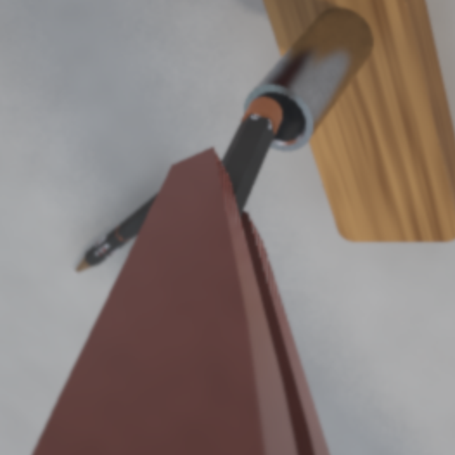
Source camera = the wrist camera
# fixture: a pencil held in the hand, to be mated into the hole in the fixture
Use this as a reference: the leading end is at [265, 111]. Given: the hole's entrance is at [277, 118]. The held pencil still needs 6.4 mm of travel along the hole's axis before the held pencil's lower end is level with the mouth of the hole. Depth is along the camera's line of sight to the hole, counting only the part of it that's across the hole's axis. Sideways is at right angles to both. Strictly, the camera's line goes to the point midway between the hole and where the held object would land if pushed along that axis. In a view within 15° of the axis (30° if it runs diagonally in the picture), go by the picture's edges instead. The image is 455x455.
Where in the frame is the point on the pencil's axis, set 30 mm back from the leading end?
[234, 179]
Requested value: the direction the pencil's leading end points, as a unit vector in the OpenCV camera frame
[0.24, -0.55, 0.80]
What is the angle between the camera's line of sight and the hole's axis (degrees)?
39°
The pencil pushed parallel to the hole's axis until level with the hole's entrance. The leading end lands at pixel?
[277, 97]
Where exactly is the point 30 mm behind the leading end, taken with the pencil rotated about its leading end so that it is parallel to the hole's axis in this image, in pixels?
[202, 187]
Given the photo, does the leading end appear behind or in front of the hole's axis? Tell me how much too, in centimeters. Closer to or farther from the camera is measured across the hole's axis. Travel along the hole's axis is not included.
in front, 0.46 cm
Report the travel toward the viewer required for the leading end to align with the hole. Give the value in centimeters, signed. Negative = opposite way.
-0.46
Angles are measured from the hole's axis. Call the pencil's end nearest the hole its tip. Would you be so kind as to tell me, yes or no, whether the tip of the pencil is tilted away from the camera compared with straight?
Yes
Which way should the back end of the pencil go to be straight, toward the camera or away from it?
Away from the camera, by 12°.
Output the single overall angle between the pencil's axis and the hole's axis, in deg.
14°
